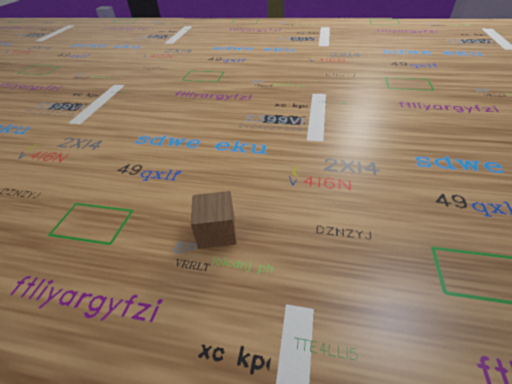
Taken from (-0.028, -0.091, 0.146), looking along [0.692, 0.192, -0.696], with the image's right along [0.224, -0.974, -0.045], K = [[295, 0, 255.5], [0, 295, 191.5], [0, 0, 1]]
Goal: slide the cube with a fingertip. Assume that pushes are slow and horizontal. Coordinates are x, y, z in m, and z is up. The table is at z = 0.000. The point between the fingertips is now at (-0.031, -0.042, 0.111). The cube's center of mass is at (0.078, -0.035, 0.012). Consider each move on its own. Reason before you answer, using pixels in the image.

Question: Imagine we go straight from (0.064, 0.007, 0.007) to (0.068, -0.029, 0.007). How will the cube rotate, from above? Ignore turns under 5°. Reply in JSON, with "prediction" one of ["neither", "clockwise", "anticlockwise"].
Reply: Center of mass: (214, 219)
Path: (142, 231) to (200, 236)
Looking along the push, its line passes 0.010 m right of the center of mass.
Pushing on the right turns it counterclockwise.
Answer: {"prediction": "anticlockwise"}

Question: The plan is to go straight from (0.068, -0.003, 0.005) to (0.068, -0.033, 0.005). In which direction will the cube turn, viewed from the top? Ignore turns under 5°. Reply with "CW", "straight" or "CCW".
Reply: Center of mass: (214, 219)
Path: (161, 231) to (206, 239)
Looking along the push, its line passes 0.010 m right of the center of mass.
Pushing on the right turns it counterclockwise.
Answer: CCW

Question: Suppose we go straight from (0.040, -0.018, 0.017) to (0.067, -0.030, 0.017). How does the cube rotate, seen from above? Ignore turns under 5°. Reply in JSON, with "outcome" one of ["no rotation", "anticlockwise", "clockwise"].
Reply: Center of mass: (214, 219)
Path: (157, 264) to (198, 226)
The line of the push goes through the center of mass.
That leaves almost no lever to turn it.
Answer: {"outcome": "no rotation"}
